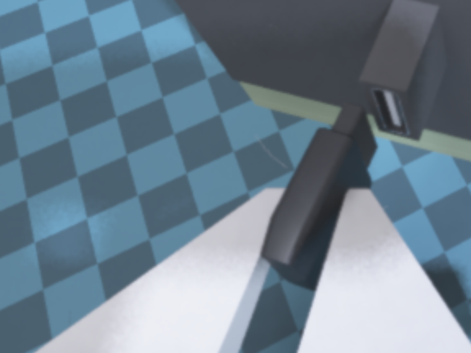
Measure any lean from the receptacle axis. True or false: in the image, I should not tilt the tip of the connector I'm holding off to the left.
False

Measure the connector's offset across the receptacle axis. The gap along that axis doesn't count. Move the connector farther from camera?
No

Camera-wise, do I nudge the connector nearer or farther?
nearer

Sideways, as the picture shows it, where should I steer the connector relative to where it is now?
Further right
